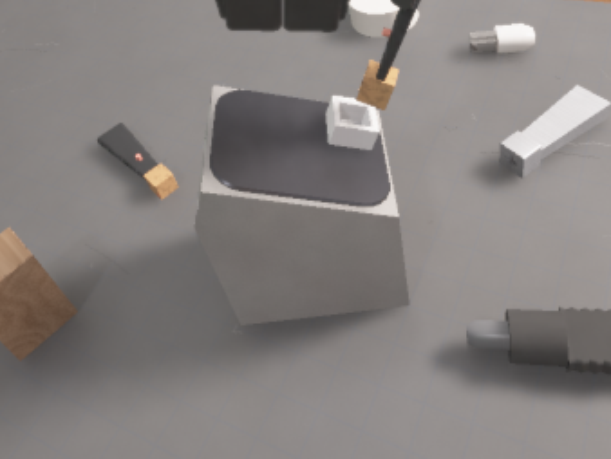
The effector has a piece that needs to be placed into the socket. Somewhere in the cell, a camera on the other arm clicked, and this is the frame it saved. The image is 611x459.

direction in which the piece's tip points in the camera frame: [-0.21, 0.76, 0.62]
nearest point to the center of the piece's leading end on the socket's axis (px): (361, 96)
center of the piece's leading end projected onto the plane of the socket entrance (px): (365, 113)
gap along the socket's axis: 8.7 mm

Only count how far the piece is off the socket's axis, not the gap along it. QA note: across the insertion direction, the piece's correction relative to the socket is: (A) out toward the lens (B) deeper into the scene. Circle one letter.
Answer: A

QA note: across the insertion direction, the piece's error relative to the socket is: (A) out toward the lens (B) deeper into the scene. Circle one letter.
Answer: B
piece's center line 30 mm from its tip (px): (397, 33)
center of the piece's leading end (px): (372, 97)

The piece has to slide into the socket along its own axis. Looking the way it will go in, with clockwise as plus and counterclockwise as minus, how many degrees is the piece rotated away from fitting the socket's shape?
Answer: +17°

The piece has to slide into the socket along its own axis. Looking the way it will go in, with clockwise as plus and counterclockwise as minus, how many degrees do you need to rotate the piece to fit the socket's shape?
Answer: -17°
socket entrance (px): (355, 113)
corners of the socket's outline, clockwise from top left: (339, 101), (368, 105), (371, 125), (342, 121)
